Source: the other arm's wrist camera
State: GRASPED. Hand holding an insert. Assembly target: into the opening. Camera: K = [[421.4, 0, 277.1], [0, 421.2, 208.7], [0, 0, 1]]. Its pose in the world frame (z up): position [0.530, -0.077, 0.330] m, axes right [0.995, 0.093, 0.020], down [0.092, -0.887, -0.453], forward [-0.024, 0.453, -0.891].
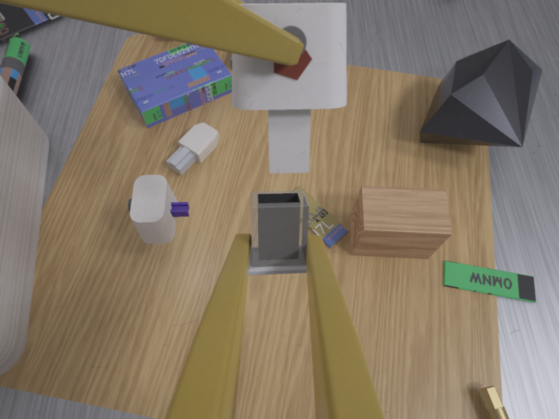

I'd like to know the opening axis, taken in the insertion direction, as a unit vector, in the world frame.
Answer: [0.06, -0.59, -0.80]
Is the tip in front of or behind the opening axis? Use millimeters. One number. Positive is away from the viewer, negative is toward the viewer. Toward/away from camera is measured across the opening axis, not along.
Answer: +0.6
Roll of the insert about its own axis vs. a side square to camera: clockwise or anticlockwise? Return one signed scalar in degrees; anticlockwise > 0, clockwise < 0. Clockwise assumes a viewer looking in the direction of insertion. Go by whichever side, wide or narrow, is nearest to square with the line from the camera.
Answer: +3
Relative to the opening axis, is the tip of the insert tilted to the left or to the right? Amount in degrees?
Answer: right, 1°
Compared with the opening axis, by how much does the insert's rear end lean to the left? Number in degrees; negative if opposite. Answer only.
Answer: +1
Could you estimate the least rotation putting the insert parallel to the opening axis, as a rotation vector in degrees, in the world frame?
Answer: [0, 1, -1]
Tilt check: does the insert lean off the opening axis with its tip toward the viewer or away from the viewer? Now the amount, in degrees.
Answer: 0°
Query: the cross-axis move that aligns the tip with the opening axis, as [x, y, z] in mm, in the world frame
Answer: [-2.9, -0.7, 0.3]
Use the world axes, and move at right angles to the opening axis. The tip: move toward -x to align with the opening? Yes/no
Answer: yes
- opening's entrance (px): [278, 198]
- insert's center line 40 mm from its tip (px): [288, 26]
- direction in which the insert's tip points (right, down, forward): [0.01, 0.89, 0.45]
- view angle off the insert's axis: 69°
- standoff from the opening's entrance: 9.3 mm
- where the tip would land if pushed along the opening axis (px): [288, 197]
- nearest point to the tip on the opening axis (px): [278, 170]
